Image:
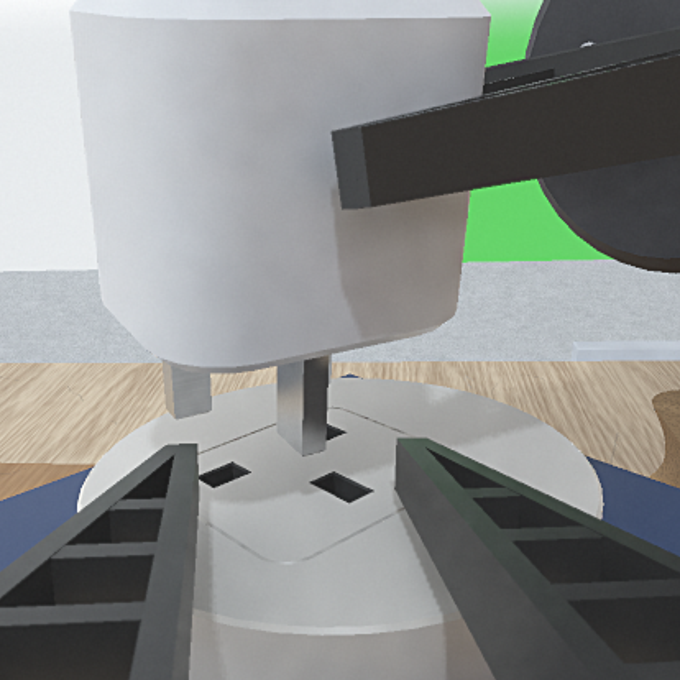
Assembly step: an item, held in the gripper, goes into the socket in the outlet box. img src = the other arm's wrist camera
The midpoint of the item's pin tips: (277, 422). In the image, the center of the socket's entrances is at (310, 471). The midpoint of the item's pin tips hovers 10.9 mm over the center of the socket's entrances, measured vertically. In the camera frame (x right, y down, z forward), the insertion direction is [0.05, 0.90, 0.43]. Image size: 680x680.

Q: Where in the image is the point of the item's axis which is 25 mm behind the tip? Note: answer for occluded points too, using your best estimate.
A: (277, 266)

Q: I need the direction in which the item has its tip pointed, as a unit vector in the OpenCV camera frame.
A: [-0.01, 0.87, 0.50]

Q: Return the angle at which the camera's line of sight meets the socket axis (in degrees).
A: 62

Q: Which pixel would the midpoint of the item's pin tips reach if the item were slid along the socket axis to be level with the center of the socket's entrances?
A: (281, 483)

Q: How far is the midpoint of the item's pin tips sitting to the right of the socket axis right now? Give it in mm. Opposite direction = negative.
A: -4.9

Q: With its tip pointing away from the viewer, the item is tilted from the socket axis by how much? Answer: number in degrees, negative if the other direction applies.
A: 4

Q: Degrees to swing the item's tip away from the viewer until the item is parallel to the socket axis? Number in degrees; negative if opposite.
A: -4

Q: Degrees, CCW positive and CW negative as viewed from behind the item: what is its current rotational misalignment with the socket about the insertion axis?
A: -12°

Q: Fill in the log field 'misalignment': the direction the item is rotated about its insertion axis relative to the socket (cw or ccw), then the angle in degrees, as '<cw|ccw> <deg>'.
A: cw 12

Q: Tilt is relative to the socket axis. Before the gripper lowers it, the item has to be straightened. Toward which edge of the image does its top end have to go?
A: Left

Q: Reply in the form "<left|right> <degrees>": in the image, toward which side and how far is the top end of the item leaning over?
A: right 3

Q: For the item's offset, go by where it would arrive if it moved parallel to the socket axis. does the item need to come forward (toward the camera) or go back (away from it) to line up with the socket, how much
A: back, 3.8 mm

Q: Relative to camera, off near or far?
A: Near
